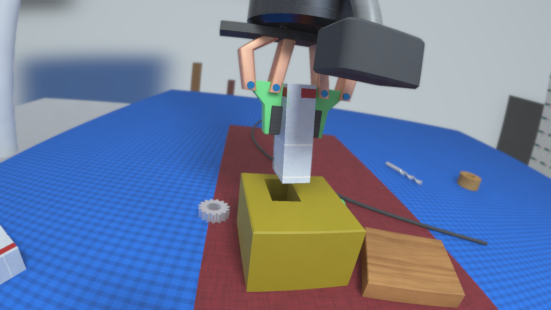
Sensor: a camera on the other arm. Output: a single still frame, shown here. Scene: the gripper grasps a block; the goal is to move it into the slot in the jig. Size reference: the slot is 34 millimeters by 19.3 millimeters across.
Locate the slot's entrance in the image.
(281, 189)

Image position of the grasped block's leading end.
(289, 175)

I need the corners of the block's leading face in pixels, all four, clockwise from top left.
(272, 168), (296, 168), (309, 182), (282, 183)

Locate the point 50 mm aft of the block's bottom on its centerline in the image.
(294, 99)

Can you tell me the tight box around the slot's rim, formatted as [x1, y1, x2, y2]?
[264, 178, 301, 201]

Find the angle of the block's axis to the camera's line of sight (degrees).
73 deg

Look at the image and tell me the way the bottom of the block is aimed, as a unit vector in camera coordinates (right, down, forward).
[-0.05, 0.97, 0.23]

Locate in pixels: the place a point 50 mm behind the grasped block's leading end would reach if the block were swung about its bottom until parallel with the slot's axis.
(301, 100)

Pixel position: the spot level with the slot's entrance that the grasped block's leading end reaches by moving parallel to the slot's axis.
(287, 191)

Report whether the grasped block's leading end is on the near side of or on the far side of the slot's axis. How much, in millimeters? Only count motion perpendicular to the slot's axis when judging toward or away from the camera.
near side, 1.1 mm

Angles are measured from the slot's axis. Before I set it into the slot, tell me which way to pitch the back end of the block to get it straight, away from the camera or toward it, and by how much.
Toward the camera by 5°

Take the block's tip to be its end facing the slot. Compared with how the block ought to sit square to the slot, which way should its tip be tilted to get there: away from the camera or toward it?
Away from the camera

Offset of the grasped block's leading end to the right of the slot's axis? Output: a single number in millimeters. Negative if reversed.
4.1

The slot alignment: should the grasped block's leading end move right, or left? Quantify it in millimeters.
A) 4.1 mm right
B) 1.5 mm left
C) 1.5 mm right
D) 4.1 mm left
D

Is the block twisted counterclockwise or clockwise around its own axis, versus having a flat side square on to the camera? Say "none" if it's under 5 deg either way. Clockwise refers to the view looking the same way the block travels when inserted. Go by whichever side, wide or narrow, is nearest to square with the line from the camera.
counterclockwise

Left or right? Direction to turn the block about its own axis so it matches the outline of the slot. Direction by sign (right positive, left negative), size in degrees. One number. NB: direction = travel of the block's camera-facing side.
0

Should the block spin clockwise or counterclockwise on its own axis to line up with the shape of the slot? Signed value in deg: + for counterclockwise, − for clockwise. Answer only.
0

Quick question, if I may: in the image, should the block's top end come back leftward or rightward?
It should come back 5° rightward.

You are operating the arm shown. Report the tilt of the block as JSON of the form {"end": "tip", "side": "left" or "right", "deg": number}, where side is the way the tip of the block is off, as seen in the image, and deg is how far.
{"end": "tip", "side": "right", "deg": 5}
